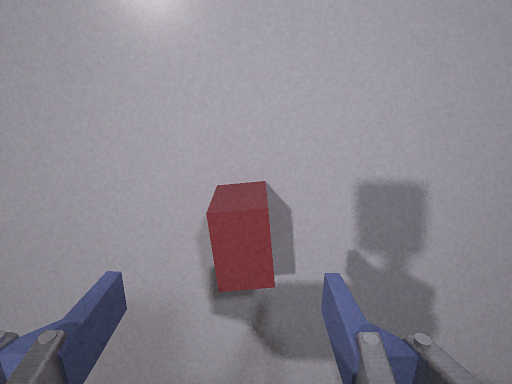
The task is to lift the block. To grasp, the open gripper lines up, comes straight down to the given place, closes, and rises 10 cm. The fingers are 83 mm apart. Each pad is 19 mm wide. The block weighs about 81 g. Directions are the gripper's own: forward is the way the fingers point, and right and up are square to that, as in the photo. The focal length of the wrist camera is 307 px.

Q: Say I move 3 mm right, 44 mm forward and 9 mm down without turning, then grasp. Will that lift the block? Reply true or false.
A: false

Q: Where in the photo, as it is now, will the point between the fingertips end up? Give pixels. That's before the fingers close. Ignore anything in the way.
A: (237, 255)

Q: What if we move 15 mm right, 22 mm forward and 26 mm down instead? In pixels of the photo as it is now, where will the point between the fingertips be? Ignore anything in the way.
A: (258, 307)
